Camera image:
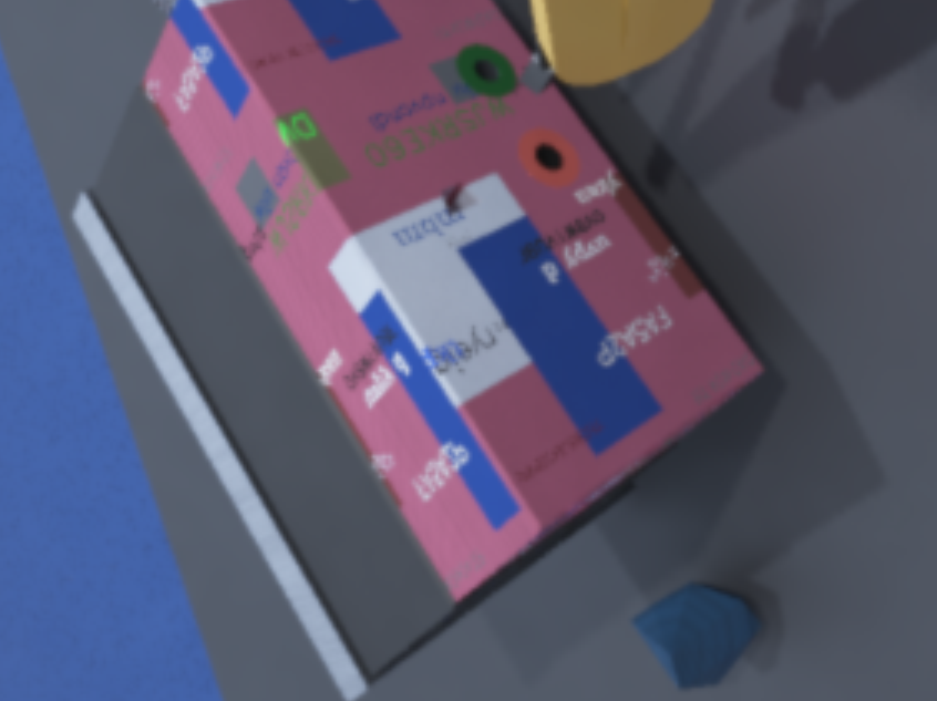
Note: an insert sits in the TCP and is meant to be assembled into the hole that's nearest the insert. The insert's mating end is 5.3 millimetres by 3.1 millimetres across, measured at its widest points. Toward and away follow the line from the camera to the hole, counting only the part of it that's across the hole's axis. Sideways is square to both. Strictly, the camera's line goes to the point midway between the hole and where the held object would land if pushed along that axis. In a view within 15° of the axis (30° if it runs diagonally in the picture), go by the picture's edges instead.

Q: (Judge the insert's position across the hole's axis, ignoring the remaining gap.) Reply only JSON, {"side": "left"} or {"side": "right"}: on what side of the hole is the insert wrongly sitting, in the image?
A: {"side": "left"}
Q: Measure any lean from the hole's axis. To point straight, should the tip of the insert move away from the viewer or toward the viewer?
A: away
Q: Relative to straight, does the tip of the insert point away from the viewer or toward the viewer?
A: toward
